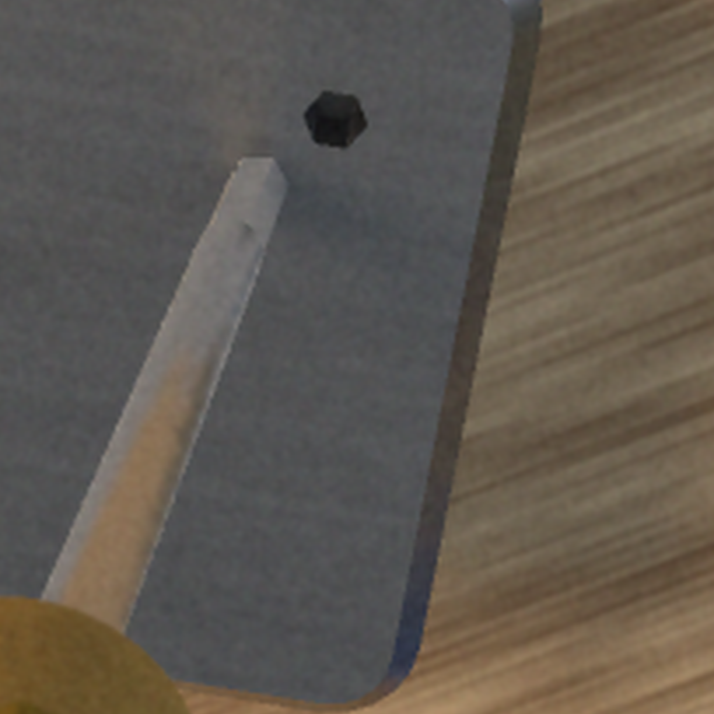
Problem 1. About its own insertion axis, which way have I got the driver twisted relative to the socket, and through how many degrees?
Counterclockwise, through 10 degrees.
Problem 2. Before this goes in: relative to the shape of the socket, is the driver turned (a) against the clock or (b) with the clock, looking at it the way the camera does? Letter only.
a
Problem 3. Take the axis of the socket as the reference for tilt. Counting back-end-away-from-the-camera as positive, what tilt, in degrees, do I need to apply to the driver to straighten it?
2 degrees
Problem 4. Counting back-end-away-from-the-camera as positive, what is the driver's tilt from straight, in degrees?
-2 degrees
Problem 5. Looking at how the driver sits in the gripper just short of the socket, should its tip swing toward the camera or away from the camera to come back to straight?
Its tip should swing 2° toward the camera.
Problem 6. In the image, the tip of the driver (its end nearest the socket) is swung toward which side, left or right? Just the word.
right
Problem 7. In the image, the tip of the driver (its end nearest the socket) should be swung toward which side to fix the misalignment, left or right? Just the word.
left
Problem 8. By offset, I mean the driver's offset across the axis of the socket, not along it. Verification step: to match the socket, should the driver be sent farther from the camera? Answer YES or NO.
NO
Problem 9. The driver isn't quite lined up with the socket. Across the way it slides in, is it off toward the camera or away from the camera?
away
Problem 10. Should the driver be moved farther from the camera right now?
No
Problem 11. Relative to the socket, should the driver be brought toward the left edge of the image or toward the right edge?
It should be brought toward the right edge.
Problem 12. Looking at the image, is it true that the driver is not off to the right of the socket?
Yes
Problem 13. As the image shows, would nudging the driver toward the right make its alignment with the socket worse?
No
